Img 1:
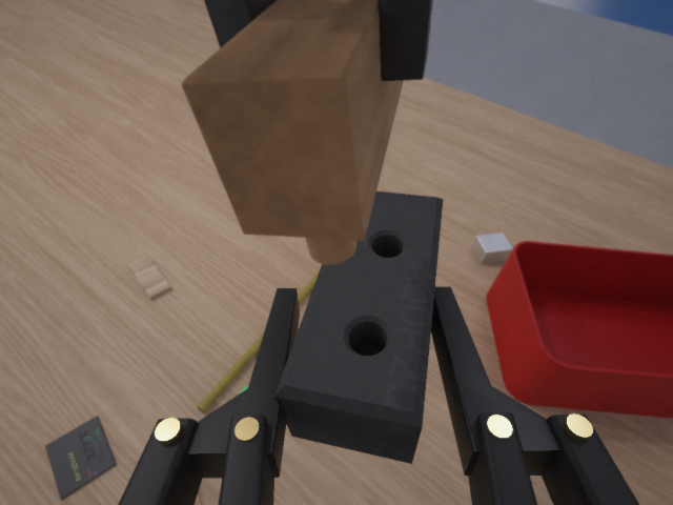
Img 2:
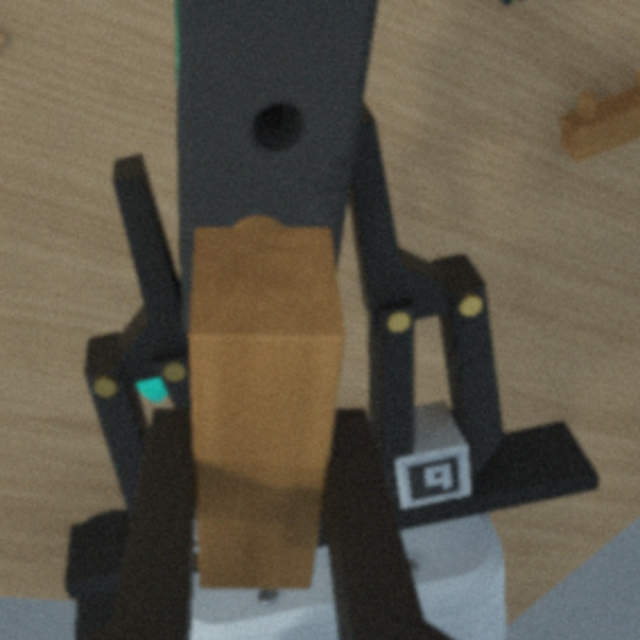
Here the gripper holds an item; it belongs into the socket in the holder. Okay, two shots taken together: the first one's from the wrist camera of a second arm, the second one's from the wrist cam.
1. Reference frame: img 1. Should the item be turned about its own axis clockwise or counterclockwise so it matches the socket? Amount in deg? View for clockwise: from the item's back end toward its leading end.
Clockwise, 1 degree

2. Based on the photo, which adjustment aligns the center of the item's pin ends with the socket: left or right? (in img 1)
Right

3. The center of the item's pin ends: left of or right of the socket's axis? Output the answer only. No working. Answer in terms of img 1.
Left

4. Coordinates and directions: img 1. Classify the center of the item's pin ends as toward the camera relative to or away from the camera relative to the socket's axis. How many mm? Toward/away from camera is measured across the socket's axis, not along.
Toward, 0.2 mm

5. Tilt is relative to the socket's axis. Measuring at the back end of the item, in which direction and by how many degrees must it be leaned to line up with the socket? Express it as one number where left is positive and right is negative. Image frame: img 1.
-4°

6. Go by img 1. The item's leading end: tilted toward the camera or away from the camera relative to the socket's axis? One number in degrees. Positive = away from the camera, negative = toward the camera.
-1
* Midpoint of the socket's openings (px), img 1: (378,285)
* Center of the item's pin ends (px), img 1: (349,196)
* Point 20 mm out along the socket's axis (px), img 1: (380,225)
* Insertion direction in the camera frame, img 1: [0.04, 0.68, 0.74]
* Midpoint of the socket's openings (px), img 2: (273,206)
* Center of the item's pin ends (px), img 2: (255,316)
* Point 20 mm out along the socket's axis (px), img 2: (287,276)
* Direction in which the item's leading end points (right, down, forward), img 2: [0.00, -0.69, 0.72]
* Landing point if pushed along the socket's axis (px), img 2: (240,213)
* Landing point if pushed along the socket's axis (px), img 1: (354,285)
